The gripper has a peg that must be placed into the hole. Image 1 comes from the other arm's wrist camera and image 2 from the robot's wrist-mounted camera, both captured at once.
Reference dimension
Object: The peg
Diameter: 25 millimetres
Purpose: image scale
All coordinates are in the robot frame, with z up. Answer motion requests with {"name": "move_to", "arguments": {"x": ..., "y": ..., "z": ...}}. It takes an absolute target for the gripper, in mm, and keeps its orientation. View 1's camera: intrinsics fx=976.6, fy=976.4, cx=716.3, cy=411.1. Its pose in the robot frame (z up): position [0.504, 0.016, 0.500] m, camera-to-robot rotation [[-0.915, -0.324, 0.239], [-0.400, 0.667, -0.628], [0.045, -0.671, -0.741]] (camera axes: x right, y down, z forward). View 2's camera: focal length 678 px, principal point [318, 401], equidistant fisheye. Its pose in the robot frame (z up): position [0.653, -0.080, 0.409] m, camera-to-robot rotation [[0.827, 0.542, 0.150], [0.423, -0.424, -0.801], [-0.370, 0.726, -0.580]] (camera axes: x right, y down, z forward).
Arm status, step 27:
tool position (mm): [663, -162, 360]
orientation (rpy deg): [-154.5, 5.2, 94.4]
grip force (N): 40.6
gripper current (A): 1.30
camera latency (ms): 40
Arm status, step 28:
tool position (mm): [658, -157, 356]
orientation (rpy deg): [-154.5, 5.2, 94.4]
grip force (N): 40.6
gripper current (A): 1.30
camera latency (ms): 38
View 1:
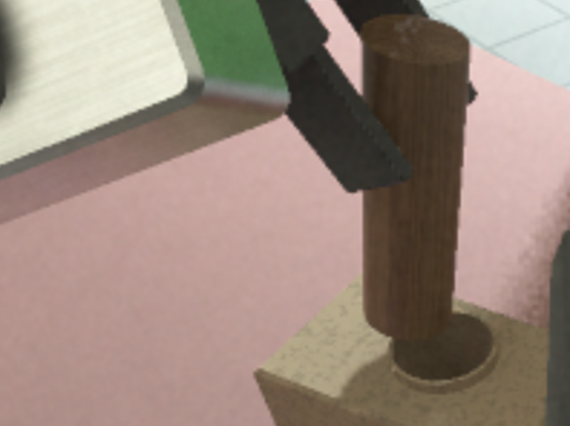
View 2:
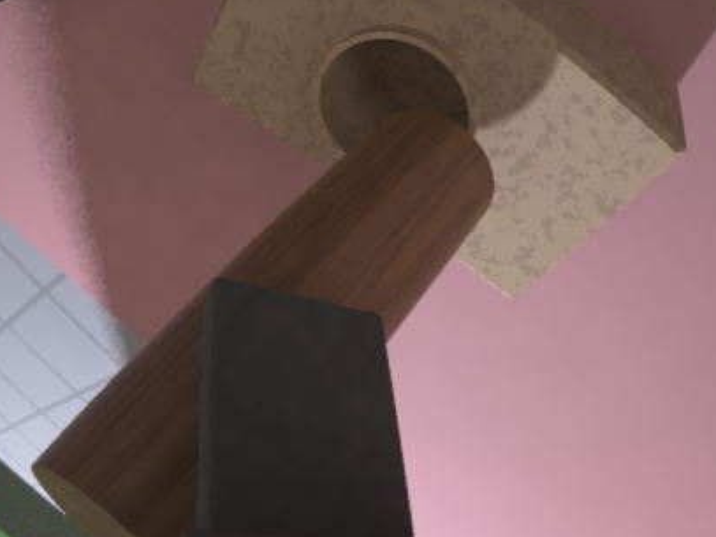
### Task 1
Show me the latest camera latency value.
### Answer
38 ms
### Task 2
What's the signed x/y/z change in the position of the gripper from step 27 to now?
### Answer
[-5, 5, -4]
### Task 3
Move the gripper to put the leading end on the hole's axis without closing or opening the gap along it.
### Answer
{"name": "move_to", "arguments": {"x": 646, "y": -155, "z": 356}}
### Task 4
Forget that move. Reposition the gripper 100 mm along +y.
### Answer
{"name": "move_to", "arguments": {"x": 658, "y": -57, "z": 356}}
